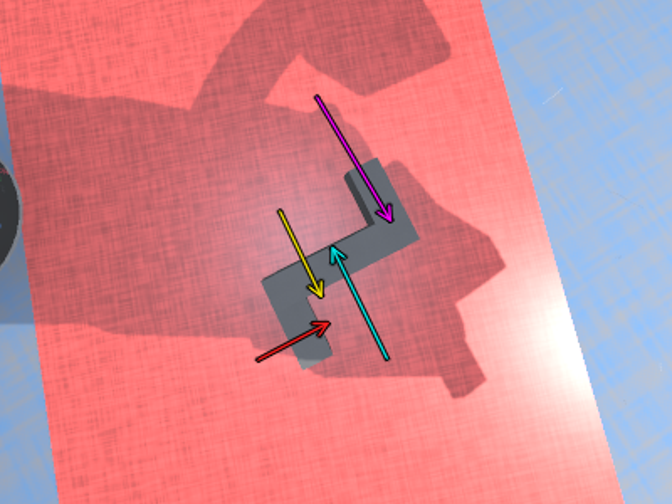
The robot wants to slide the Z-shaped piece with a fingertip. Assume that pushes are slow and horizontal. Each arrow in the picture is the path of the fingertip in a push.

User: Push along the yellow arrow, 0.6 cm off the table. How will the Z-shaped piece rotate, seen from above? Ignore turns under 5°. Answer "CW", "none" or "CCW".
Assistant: CCW
